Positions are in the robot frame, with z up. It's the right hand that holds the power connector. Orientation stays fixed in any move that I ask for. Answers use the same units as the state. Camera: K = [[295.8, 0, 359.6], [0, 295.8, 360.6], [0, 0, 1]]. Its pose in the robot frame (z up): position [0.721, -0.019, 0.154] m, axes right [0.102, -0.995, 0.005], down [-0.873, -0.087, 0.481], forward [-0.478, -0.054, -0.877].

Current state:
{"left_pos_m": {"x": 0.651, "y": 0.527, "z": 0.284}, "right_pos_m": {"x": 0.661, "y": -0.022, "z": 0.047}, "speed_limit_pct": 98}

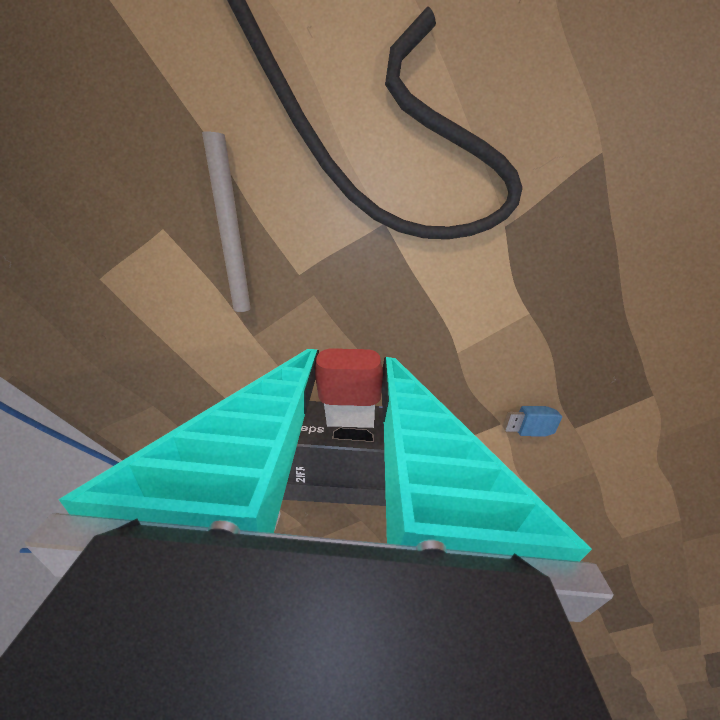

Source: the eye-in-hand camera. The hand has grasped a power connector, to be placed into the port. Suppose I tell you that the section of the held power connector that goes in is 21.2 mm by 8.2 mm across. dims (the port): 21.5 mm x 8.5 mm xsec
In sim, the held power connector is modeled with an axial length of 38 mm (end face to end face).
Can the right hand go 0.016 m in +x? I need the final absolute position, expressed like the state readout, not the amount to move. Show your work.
Now at {"x": 0.661, "y": -0.022, "z": 0.047}
Move by {"x": 0.016, "y": 0.000, "z": 0.000}
x: 0.661 + 0.016 = 0.677
y: -0.022 + 0.000 = -0.022
z: 0.047 + 0.000 = 0.047
Final answer: {"x": 0.677, "y": -0.022, "z": 0.047}

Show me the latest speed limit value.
98%

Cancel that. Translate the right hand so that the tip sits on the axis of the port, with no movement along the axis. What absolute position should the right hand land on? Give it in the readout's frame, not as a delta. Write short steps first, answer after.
Now at {"x": 0.661, "y": -0.022, "z": 0.047}
Move by {"x": 0.000, "y": -0.003, "z": -0.017}
x: 0.661 + 0.000 = 0.661
y: -0.022 - 0.003 = -0.025
z: 0.047 - 0.017 = 0.030
Final answer: {"x": 0.661, "y": -0.025, "z": 0.030}
